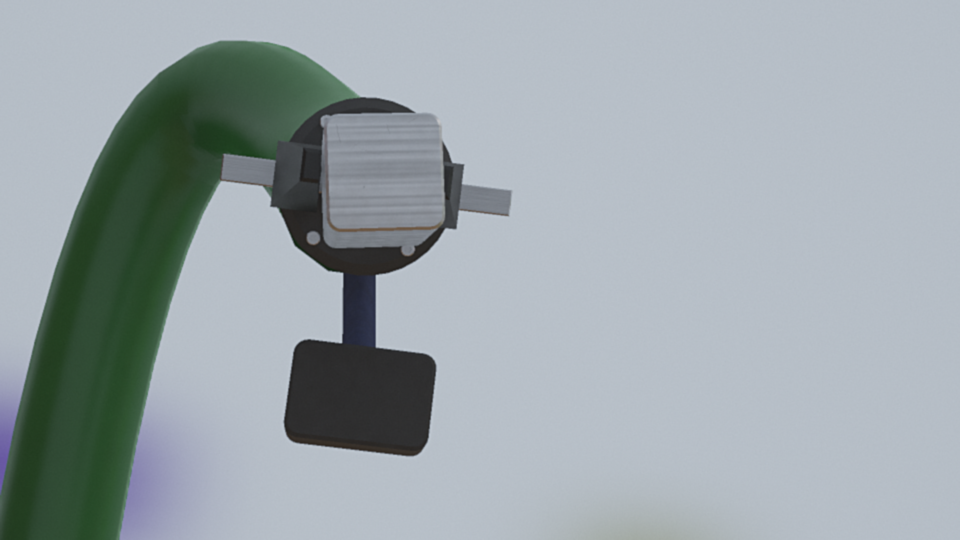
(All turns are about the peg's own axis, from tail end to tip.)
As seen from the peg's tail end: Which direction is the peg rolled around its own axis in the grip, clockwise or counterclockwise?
Clockwise
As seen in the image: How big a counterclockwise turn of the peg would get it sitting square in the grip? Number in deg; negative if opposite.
-9
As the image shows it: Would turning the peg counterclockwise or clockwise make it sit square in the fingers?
Clockwise
